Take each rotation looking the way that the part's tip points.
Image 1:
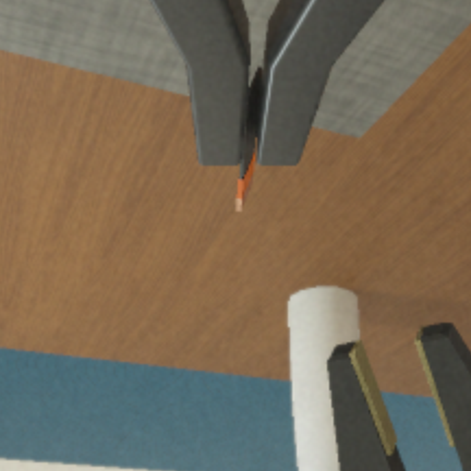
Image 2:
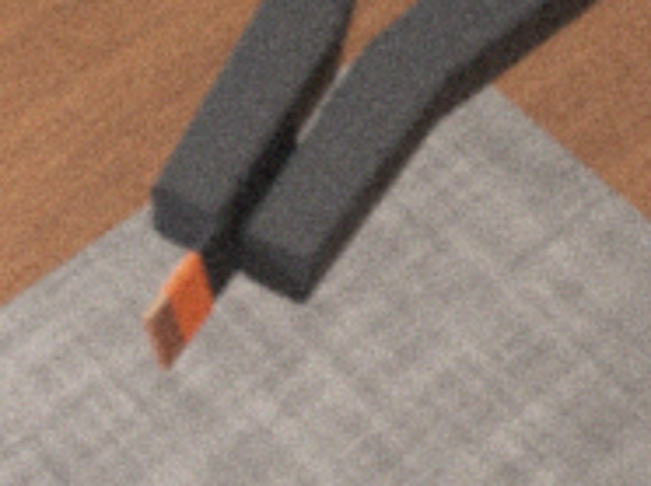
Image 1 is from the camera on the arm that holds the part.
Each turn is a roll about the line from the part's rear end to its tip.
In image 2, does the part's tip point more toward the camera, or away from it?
toward

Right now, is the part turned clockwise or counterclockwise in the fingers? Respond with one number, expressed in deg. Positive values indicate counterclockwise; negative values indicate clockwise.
-20

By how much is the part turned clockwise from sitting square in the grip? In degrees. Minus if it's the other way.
20
